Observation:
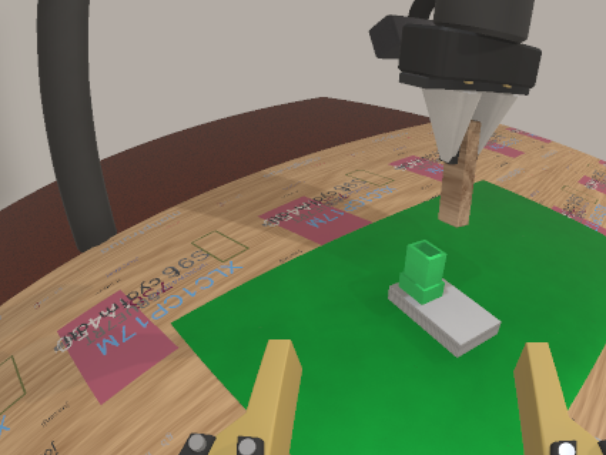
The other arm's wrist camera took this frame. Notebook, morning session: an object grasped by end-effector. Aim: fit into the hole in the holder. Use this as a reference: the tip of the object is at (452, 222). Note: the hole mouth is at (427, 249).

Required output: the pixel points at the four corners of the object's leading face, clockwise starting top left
(439, 220), (449, 218), (466, 225), (456, 227)

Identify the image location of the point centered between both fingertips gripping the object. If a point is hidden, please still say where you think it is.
(458, 160)

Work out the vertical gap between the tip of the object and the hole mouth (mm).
24.6 mm

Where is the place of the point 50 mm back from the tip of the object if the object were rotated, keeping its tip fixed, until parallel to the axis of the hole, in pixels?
(466, 150)

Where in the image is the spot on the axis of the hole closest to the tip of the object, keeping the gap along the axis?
(432, 217)

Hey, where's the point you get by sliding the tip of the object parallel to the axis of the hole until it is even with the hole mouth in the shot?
(446, 254)

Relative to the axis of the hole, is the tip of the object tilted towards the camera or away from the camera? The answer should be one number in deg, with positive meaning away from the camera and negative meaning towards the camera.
-6.5

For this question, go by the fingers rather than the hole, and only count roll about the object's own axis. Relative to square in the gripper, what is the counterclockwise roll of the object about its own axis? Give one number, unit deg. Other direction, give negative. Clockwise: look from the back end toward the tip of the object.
+0.2

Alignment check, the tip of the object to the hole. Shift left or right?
Left

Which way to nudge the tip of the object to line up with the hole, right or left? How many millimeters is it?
Left, 13.9 mm

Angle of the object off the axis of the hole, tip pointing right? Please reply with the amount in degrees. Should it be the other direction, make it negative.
+3.4

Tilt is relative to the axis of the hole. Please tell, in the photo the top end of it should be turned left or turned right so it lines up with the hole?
right

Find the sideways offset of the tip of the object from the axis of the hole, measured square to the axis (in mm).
14.1 mm
